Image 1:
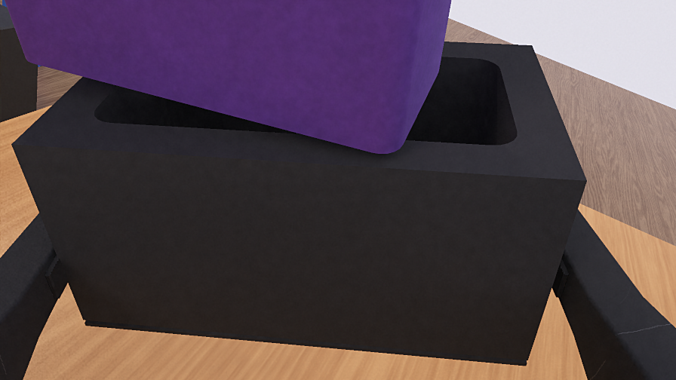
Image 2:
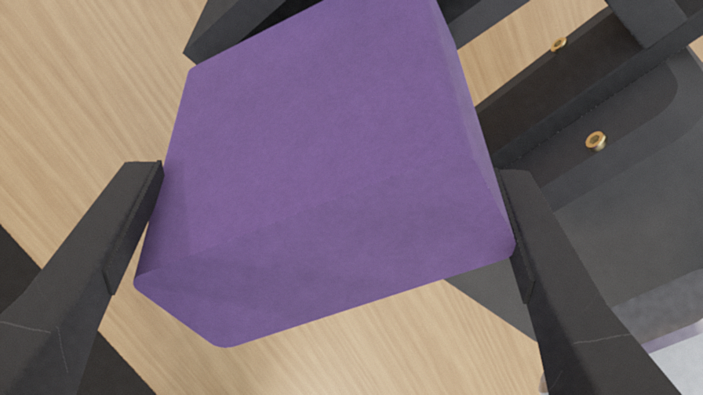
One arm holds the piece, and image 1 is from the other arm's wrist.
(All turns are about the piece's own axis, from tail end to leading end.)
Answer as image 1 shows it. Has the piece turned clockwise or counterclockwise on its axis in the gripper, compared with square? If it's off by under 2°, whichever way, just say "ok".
counterclockwise
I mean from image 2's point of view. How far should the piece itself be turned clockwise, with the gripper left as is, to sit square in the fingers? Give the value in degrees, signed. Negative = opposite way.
28
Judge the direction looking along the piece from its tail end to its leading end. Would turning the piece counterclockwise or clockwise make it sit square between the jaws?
clockwise
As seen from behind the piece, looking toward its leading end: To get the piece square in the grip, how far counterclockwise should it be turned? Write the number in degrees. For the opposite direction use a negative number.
-28
